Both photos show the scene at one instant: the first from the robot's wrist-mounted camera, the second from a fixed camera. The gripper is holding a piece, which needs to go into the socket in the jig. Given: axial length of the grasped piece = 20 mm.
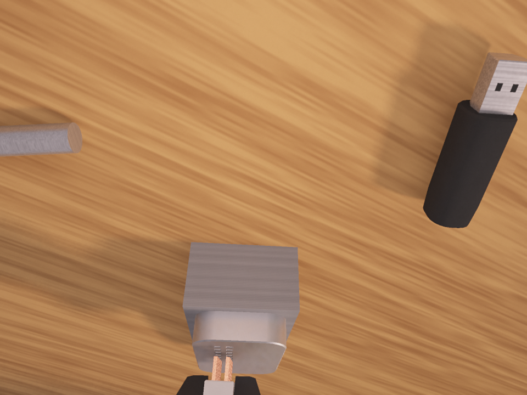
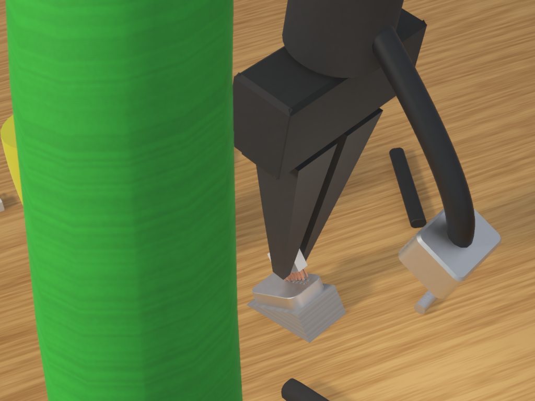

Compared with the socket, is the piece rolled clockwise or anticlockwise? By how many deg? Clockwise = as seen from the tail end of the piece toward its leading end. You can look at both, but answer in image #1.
Anticlockwise, 2°
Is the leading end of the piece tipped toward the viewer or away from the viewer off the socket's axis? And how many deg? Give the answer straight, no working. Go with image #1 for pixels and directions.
Toward, 8°
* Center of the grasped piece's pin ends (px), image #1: (224, 359)
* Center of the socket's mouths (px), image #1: (223, 354)
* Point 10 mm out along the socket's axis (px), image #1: (221, 389)
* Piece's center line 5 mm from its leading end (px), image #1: (222, 377)
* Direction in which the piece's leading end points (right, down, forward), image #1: [0.05, -0.89, 0.45]
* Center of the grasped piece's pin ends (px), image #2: (296, 278)
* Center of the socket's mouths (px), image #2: (297, 280)
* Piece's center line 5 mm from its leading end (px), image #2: (293, 271)
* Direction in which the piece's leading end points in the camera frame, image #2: [0.42, 0.88, 0.21]
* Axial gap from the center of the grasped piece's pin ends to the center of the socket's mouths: 1.5 mm
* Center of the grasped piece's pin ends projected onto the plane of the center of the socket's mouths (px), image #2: (297, 280)
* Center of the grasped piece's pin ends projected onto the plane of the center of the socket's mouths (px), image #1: (224, 354)
